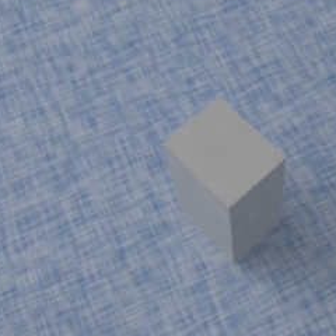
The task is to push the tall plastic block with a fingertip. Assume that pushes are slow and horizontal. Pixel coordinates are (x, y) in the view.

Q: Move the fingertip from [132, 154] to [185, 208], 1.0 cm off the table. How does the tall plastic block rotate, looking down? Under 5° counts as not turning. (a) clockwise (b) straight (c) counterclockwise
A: c
